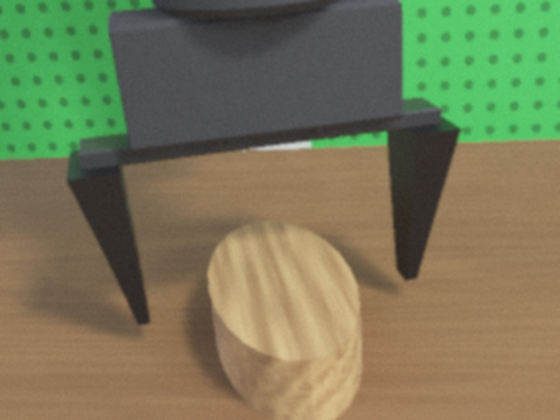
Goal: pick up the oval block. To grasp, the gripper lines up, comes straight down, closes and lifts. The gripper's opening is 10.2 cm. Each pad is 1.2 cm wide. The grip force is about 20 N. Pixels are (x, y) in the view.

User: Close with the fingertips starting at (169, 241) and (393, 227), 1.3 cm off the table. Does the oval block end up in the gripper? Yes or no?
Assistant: No
